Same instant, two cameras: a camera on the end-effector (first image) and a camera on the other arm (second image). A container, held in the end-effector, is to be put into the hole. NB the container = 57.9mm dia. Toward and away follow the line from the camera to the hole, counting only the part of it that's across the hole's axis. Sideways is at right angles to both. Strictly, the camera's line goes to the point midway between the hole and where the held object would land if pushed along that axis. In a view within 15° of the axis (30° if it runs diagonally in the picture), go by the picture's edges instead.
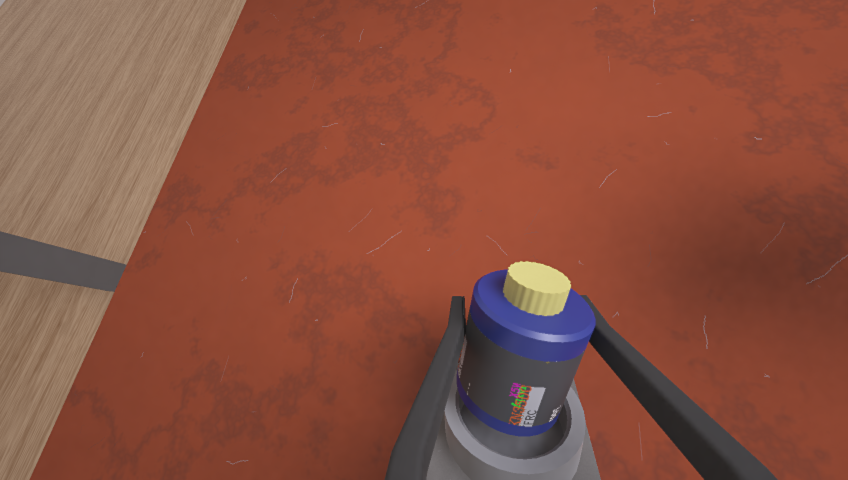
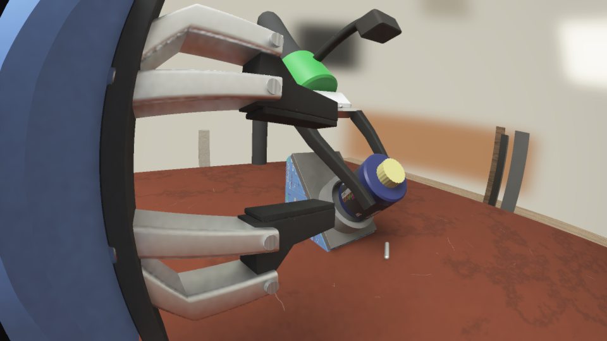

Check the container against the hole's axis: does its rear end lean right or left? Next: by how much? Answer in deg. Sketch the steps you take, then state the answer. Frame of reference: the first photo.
Leading end at (505, 389)
50 mm back along its center line: (526, 319)
If it were straight, that would be at (509, 318)
The difference has a component of 16.9 px right
At about 2.05 px/mm, that's 16.9 / 2.05 = 8.2 mm
Its rear end leans asin(8.2 / 50) = 9° that way, so its leading end points left
So: 9 deg right
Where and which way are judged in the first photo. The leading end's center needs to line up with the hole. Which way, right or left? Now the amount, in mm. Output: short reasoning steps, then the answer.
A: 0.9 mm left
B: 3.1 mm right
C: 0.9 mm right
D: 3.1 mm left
Leading end at (505, 389), hole at (510, 402)
Gap along the axis ≈ 7.1 mm
Pushed straight in, it lands at (505, 398)
Its miss has a component of 5.7 px left
Scale that way ≈ 1.81 px/mm
Offset = 5.7 / 1.81 = 3.1 mm
So: B
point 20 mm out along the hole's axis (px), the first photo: (512, 376)
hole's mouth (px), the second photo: (352, 200)
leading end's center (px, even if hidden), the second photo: (358, 198)
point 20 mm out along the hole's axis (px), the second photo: (362, 193)
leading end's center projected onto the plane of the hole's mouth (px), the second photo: (354, 201)
